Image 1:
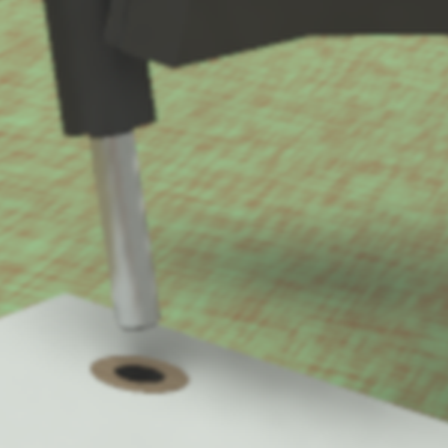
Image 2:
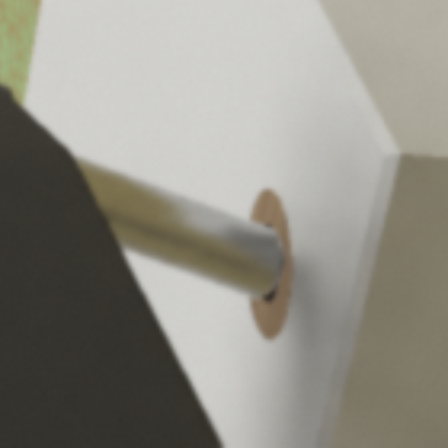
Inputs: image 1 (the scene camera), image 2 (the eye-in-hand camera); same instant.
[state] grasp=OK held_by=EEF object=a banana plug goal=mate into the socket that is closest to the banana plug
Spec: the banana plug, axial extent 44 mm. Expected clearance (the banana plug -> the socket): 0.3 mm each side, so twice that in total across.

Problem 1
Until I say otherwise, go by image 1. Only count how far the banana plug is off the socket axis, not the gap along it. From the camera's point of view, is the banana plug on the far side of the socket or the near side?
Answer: The far side
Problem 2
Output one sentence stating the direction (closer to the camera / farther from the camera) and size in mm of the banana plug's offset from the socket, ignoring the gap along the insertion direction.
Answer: The banana plug is 6.4 mm farther from the camera.
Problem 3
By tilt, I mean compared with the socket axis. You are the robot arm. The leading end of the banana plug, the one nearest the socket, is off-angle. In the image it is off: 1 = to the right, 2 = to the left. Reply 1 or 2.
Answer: 1
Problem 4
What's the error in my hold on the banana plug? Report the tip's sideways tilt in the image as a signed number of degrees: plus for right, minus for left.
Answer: 15°
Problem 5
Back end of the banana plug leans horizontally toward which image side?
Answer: Left
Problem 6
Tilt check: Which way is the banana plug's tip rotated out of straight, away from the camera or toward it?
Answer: The tip is rotated 8° toward the camera.
